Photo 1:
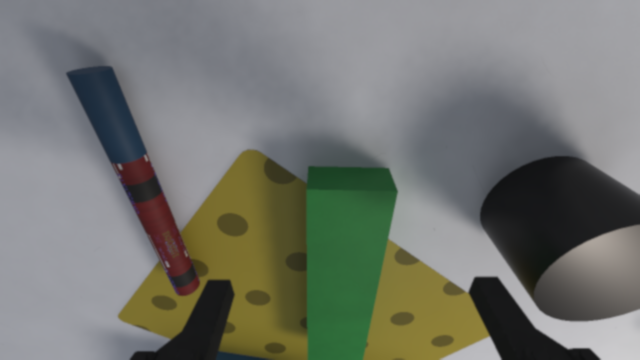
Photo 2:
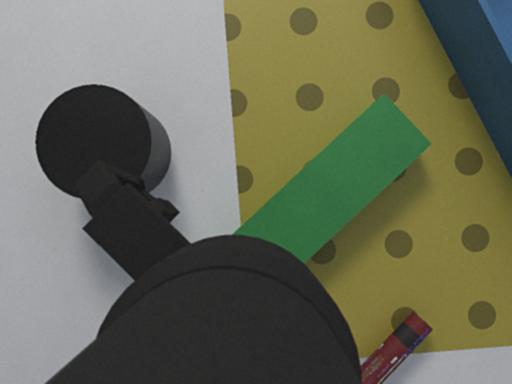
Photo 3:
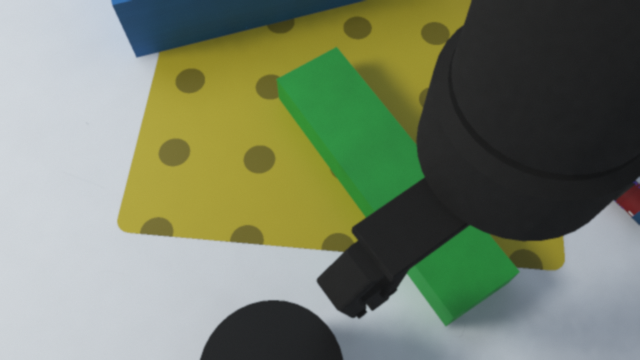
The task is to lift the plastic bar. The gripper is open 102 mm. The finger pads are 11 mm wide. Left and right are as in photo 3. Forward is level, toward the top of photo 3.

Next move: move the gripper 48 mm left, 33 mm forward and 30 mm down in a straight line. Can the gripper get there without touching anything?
Yes
